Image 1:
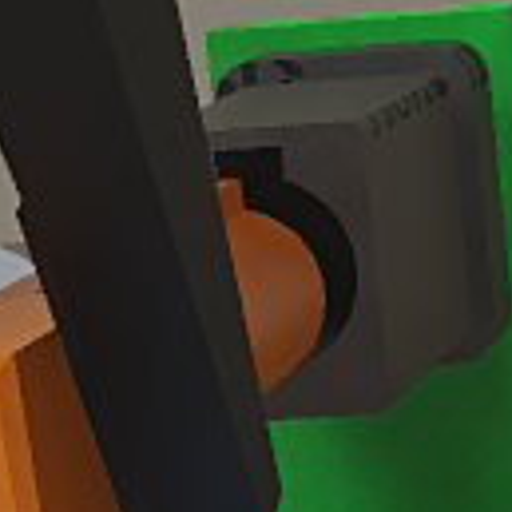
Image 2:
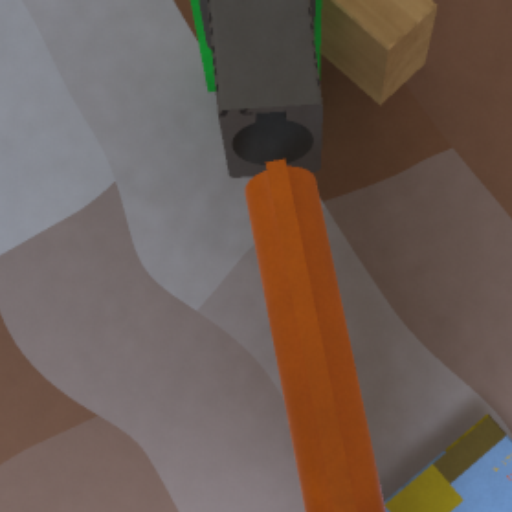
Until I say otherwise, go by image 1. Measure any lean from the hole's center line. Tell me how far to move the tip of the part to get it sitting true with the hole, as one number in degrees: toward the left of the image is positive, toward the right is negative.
-4°
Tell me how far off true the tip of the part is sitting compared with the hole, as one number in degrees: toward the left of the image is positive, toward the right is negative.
4°
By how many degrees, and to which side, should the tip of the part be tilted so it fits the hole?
4° to the right
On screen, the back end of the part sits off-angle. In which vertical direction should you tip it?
Down
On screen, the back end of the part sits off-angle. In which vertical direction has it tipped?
Up
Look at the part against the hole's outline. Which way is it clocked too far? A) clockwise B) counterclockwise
B
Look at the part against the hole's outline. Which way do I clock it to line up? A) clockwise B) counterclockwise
A
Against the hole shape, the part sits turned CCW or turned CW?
CCW
